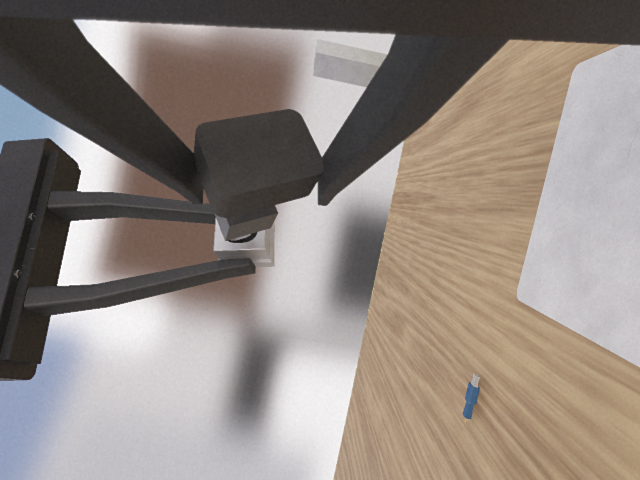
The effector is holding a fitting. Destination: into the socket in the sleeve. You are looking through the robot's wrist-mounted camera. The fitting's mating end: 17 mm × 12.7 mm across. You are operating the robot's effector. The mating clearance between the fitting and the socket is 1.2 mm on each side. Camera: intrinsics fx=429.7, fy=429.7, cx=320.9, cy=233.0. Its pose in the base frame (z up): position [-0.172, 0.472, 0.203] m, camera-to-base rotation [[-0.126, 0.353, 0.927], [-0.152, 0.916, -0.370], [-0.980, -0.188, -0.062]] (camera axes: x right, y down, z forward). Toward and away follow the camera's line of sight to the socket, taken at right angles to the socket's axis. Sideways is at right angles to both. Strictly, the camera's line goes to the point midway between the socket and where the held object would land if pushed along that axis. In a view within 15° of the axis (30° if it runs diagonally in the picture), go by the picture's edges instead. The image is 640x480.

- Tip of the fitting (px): (236, 228)
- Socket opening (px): (240, 229)
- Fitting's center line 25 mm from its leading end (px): (244, 206)
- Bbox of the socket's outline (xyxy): [222, 216, 258, 242]
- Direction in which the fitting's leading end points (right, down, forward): [-0.30, 0.40, 0.86]
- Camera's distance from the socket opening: 23.2 cm
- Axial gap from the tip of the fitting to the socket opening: 8.5 mm
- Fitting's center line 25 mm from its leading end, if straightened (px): (225, 207)
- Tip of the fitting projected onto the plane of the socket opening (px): (240, 234)
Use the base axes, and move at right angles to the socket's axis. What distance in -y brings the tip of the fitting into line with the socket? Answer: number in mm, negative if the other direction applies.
+2.9
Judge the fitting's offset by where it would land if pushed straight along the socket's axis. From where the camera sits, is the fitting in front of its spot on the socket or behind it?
in front
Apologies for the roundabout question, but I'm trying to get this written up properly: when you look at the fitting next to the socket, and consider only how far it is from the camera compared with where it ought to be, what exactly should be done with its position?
Move it farther from the camera
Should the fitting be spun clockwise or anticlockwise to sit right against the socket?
clockwise
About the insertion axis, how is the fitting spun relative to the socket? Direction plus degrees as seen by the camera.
CCW 23.1°
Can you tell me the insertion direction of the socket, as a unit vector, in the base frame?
[0.99, 0.00, -0.15]
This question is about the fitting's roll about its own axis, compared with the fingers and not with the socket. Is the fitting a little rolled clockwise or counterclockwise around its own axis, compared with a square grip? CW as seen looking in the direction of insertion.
Counterclockwise
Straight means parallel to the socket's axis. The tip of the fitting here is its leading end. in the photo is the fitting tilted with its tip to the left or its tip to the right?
left
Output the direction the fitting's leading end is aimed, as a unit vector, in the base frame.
[0.98, 0.09, 0.17]
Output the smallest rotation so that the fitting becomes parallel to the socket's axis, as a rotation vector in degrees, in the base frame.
[-1, 19, -5]
